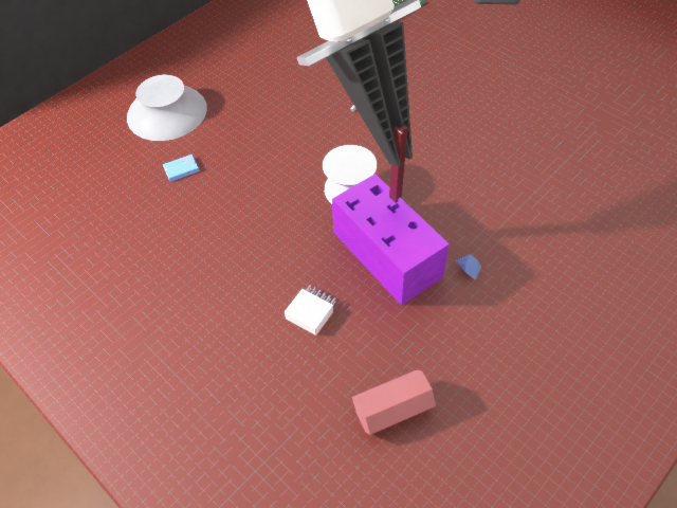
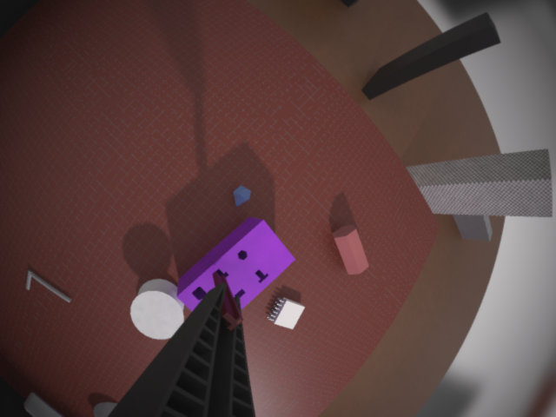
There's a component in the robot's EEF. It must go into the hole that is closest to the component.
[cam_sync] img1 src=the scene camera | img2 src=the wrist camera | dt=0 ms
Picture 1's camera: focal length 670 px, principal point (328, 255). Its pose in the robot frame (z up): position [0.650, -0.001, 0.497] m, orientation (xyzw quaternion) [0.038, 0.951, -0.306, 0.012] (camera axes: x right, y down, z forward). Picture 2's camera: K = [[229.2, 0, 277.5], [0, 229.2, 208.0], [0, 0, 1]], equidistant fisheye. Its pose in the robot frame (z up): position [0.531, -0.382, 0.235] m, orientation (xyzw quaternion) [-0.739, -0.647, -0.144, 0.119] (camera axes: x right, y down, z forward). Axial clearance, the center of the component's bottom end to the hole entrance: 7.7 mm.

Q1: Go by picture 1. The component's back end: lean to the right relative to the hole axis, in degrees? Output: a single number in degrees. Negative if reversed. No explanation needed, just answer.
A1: 1
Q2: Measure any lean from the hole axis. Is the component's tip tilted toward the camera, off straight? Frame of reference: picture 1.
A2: Yes.
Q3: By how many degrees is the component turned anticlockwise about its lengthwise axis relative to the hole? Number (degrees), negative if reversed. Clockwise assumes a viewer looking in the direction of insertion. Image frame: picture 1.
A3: 0
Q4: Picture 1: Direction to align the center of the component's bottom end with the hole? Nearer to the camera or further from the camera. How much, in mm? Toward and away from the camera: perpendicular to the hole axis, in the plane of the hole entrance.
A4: Nearer, 3.6 mm
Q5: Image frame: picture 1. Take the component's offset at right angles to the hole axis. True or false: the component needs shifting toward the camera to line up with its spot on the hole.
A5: True
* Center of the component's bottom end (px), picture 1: (396, 198)
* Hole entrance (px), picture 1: (394, 207)
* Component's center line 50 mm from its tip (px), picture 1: (399, 155)
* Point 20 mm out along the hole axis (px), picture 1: (395, 192)
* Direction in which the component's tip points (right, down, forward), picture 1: [0.02, 0.61, 0.79]
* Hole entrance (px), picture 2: (220, 274)
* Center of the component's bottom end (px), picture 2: (217, 276)
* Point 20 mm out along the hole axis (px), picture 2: (224, 282)
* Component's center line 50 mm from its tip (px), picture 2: (224, 299)
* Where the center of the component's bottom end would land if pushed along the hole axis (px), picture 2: (216, 273)
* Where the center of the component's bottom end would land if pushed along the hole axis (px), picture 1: (395, 204)
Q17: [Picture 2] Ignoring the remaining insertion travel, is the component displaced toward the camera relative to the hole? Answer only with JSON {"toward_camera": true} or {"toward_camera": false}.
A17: {"toward_camera": true}
